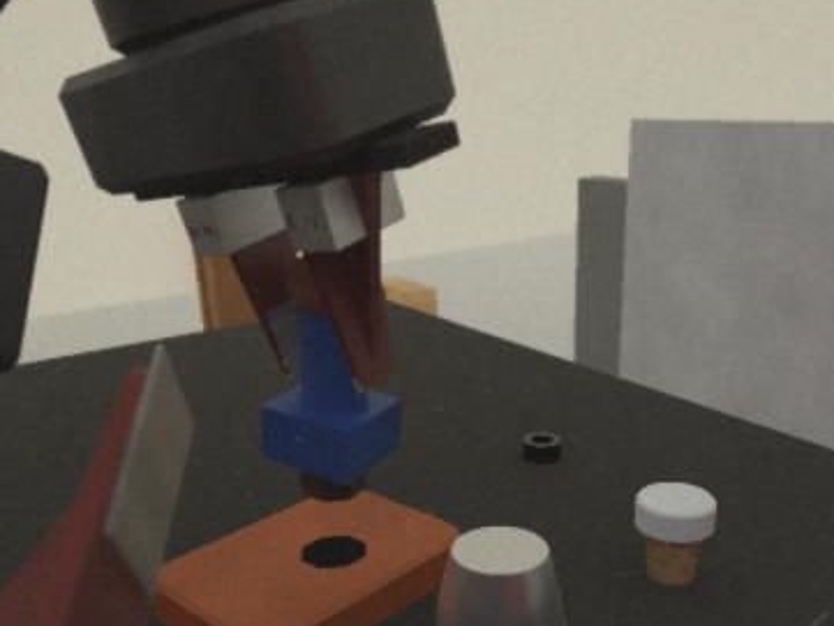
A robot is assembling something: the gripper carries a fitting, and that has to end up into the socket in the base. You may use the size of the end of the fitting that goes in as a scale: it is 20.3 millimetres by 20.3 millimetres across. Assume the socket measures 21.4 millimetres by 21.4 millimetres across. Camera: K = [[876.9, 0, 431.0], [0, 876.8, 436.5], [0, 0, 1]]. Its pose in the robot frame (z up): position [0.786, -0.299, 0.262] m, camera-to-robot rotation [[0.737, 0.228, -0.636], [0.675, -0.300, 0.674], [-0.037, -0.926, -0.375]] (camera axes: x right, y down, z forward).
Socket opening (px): (333, 551)
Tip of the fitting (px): (332, 486)
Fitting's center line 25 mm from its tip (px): (332, 416)
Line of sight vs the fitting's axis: 60°
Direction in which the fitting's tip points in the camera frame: [-0.06, 0.90, 0.44]

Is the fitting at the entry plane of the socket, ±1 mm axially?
No
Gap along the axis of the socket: 23 mm
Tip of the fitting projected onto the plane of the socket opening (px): (337, 549)
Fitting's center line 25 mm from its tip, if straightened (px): (326, 414)

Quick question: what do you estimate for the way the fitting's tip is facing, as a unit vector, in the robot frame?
[-0.12, -0.01, -0.99]

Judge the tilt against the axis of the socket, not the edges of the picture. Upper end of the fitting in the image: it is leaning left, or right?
right

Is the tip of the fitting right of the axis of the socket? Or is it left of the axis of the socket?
Right

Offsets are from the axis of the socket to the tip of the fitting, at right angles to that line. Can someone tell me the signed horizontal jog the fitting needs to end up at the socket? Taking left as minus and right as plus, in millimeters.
-1 mm

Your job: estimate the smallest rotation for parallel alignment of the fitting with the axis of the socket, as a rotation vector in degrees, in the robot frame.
[1, -7, 0]

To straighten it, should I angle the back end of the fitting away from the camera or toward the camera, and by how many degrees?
Away from the camera, 5 degrees

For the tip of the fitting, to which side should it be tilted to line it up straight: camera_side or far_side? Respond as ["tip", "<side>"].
["tip", "camera_side"]

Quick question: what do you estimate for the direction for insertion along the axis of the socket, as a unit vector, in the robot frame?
[0.00, 0.00, -1.00]

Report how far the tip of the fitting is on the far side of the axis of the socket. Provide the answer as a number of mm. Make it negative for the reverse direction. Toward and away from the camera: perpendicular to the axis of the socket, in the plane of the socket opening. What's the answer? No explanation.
+1
